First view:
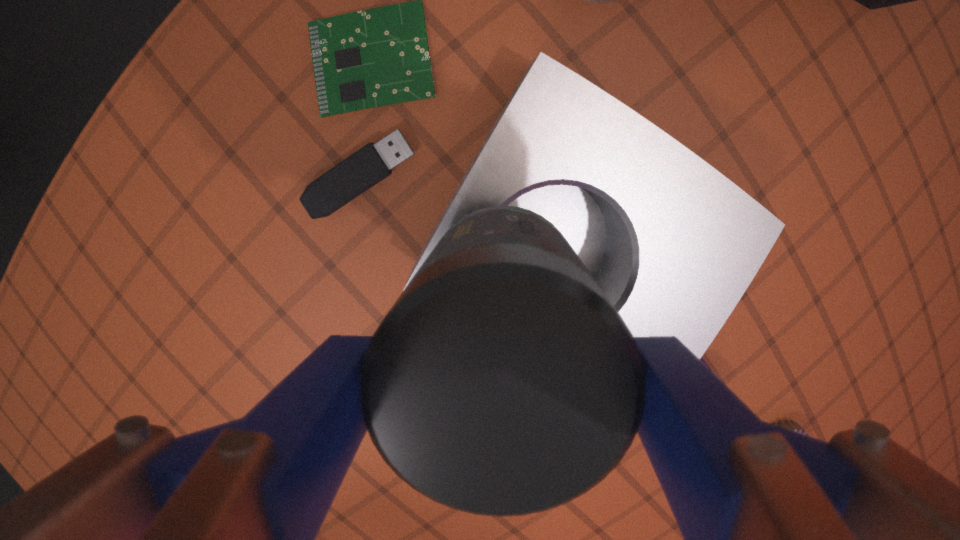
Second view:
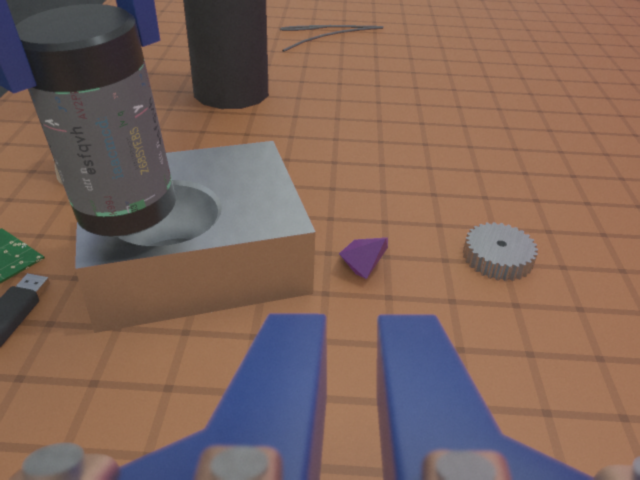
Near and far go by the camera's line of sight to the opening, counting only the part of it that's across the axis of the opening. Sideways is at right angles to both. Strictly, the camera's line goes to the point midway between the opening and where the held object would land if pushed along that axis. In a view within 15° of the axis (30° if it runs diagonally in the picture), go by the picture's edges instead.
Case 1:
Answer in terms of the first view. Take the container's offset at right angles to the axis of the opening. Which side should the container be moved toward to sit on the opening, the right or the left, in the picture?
right

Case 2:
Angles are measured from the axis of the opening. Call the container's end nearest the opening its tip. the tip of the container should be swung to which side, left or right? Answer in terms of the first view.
left

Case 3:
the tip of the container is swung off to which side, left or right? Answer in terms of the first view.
right

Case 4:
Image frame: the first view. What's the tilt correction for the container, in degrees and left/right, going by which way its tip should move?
2° left

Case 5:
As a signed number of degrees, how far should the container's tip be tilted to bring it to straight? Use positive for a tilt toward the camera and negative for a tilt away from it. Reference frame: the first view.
+3°
